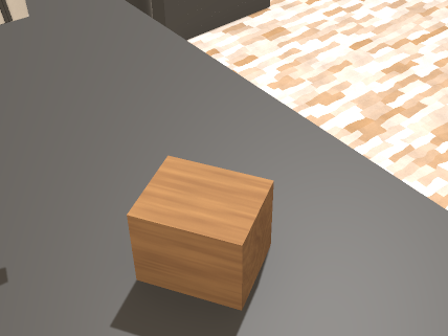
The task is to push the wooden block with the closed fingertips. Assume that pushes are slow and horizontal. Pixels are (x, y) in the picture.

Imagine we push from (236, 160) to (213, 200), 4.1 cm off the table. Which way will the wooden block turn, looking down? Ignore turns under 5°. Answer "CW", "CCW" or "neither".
neither
